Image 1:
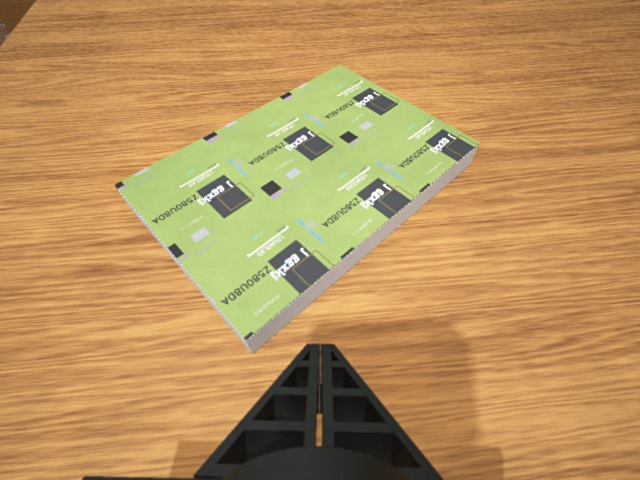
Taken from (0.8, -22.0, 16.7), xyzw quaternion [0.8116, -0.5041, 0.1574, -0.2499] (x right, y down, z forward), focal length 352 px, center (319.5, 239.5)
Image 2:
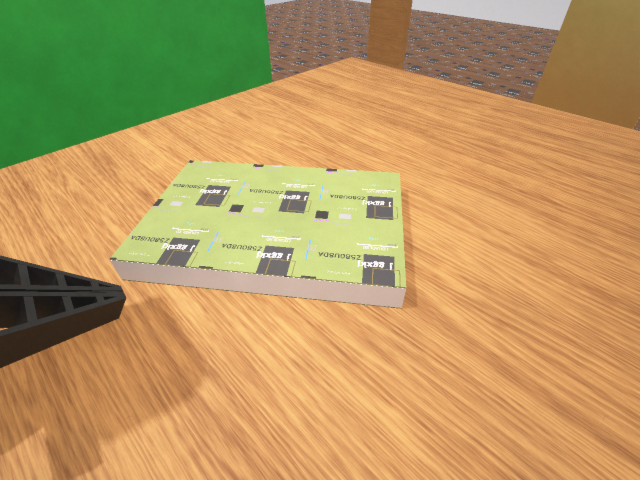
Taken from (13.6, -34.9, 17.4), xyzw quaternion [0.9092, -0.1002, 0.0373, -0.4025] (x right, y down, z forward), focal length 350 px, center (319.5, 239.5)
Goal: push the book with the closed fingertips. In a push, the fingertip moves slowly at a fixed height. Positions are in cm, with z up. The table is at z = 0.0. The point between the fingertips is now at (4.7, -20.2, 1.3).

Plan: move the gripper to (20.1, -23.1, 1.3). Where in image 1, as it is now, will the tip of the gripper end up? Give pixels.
(468, 157)

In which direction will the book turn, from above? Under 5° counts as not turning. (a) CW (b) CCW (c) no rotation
c
